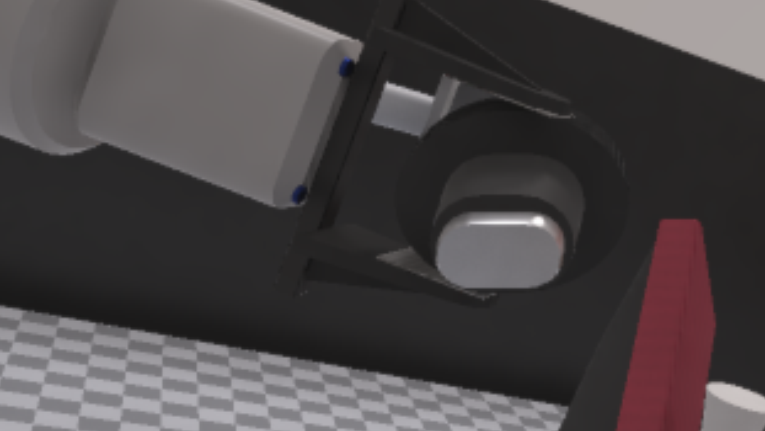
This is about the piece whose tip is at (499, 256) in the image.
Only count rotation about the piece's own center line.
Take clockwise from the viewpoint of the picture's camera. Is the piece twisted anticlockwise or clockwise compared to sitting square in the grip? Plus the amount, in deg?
Anticlockwise, 20 degrees
